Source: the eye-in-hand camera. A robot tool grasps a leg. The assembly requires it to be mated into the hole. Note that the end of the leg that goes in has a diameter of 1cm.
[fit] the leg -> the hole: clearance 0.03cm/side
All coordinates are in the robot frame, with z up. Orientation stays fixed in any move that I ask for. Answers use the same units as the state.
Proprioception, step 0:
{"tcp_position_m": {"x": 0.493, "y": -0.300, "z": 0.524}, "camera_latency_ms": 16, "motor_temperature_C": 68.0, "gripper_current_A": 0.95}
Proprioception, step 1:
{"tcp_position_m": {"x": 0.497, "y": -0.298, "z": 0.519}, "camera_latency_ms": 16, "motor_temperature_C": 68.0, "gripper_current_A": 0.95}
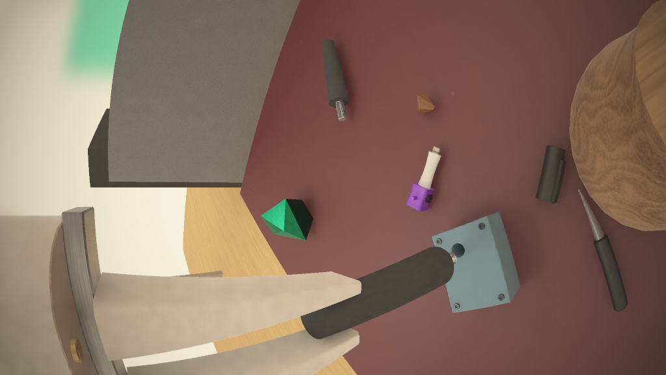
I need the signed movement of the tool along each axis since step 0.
{"x": 0.004, "y": 0.002, "z": -0.005}

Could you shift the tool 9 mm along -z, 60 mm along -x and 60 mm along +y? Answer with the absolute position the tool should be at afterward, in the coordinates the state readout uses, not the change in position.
{"x": 0.437, "y": -0.238, "z": 0.510}
